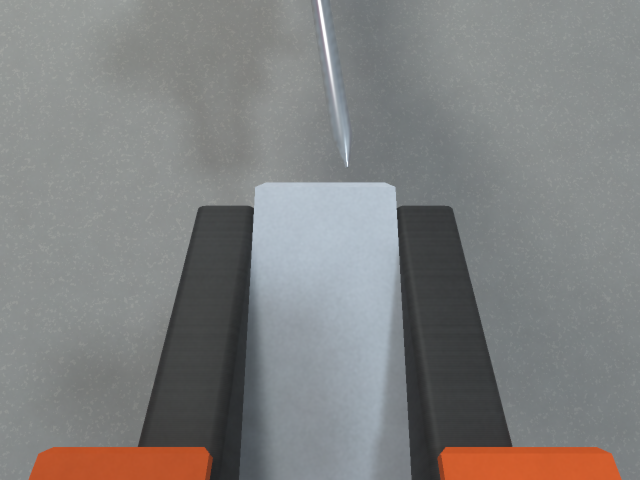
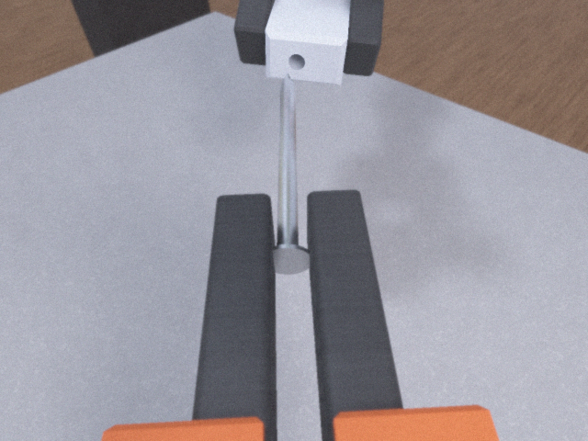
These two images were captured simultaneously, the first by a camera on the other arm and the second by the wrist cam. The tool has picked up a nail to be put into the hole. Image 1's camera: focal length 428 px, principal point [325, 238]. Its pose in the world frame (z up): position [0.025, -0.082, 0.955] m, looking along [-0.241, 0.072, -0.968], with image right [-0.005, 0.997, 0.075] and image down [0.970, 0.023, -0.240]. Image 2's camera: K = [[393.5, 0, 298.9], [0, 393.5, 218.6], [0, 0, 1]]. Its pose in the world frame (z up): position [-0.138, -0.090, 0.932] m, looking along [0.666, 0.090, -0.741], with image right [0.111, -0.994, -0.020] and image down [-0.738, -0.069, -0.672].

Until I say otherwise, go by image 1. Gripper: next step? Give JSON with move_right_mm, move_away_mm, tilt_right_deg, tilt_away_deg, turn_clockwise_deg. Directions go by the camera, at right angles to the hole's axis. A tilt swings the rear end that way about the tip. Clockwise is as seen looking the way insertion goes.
{"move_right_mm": -2.3, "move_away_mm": -0.5, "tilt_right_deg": 7, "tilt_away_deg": 1, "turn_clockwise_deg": 0}

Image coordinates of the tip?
[347, 167]

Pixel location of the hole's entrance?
[337, 197]

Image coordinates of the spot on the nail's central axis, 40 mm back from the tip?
[324, 26]

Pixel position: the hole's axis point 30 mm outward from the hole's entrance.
[336, 82]

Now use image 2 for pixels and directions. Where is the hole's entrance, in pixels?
[296, 62]

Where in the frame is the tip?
[287, 74]

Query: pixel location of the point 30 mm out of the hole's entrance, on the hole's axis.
[285, 115]

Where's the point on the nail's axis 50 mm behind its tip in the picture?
[287, 182]

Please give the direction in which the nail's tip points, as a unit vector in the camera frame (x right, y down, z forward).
[-0.02, -0.79, 0.62]

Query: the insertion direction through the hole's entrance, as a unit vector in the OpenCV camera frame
[0.11, -0.78, 0.61]

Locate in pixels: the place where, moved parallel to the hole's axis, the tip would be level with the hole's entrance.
[290, 62]

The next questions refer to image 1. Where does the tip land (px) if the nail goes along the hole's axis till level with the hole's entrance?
[347, 197]
